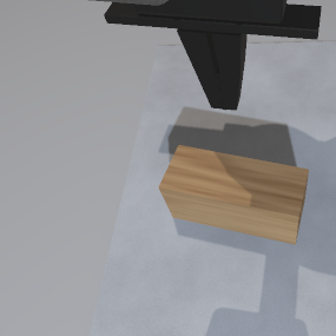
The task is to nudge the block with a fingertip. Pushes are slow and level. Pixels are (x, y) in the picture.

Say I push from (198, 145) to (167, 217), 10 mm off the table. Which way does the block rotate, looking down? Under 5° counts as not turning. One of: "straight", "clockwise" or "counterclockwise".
counterclockwise
